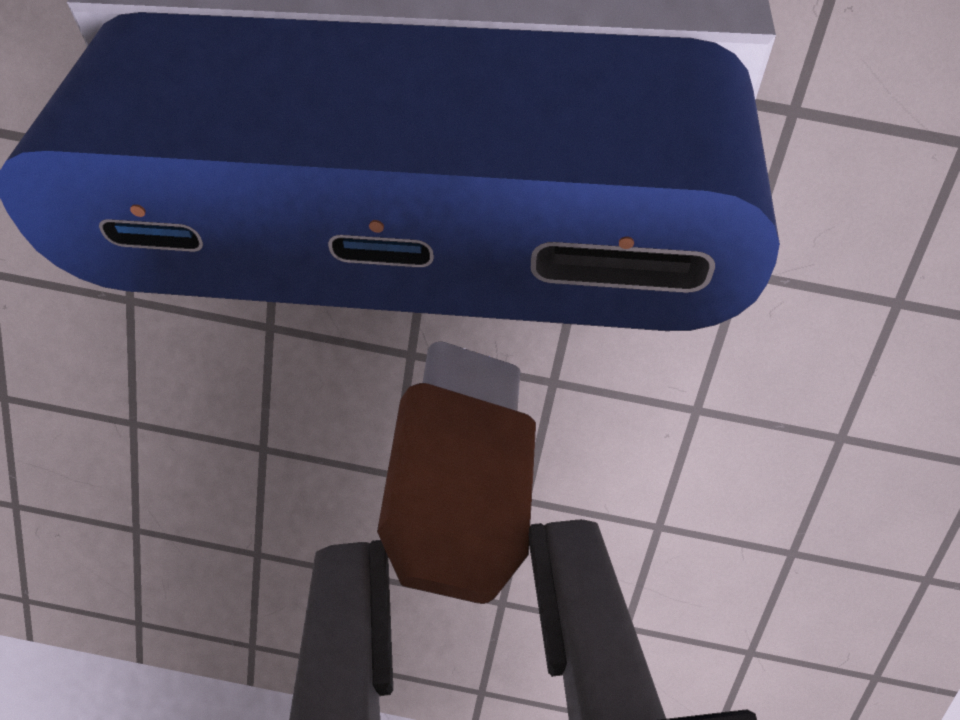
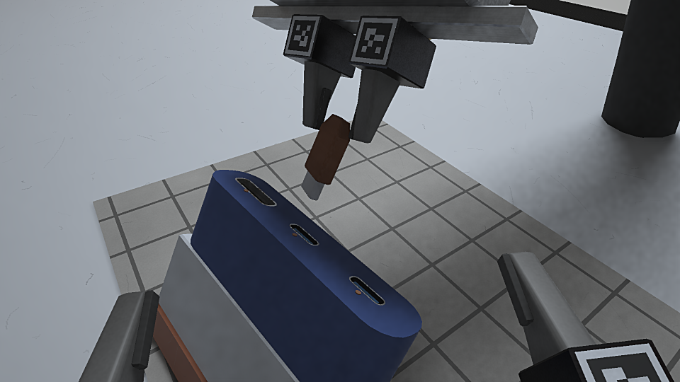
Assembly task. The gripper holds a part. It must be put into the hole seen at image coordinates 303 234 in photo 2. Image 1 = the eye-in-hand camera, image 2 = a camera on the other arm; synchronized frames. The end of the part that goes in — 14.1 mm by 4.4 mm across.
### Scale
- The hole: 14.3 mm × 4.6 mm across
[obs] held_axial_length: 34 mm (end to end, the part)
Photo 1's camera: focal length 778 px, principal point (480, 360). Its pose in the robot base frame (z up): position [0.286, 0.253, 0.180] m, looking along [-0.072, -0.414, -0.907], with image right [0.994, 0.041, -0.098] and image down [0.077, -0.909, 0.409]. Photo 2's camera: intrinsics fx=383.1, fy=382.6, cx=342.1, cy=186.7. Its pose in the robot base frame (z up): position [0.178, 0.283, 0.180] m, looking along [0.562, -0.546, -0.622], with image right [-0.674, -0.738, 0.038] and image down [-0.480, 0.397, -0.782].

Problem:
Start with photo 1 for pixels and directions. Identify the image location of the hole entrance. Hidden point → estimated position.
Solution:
(380, 251)

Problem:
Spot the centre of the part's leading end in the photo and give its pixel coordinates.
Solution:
(474, 360)

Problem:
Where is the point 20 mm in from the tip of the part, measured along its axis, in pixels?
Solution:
(460, 484)

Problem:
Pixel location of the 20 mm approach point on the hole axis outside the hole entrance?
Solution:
(353, 362)

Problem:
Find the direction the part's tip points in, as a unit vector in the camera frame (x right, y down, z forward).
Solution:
[0.09, -0.82, 0.57]

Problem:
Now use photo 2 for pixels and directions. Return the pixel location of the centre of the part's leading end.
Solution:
(309, 193)

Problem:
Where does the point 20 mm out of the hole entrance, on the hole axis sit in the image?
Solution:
(323, 189)

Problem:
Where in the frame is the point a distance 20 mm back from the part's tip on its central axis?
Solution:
(327, 150)

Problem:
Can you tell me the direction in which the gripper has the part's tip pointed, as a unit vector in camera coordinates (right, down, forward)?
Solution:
[-0.40, 0.88, 0.25]

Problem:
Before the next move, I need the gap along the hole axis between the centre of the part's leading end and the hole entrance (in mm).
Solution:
11

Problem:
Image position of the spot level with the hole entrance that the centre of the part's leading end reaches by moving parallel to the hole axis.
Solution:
(300, 214)

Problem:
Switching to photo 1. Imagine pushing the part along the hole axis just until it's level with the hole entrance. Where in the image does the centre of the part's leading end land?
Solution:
(482, 305)

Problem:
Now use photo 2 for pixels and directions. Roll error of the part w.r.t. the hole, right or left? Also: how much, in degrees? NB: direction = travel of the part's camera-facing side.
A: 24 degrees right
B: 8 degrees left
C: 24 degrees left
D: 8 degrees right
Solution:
C

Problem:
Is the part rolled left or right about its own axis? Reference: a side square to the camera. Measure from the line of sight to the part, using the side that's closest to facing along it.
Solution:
right

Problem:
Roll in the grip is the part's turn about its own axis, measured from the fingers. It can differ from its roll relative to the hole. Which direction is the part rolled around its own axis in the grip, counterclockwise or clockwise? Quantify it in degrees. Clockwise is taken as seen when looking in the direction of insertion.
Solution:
24 degrees clockwise

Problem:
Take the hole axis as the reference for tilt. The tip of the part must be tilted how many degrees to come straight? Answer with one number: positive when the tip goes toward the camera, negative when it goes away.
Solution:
-2°

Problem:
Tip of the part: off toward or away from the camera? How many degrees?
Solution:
Toward, 2°

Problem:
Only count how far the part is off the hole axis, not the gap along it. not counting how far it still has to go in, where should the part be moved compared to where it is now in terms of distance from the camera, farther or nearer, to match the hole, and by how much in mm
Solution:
nearer, 17 mm

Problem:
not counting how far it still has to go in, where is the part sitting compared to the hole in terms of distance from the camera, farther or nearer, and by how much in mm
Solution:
farther, 17 mm

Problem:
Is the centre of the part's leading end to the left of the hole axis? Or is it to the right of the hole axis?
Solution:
left

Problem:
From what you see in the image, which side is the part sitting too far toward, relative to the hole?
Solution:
The left

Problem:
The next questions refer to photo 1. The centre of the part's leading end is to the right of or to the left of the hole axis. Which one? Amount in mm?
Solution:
16 mm right

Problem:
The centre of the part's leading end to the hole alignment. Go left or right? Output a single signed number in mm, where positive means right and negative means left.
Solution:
-16
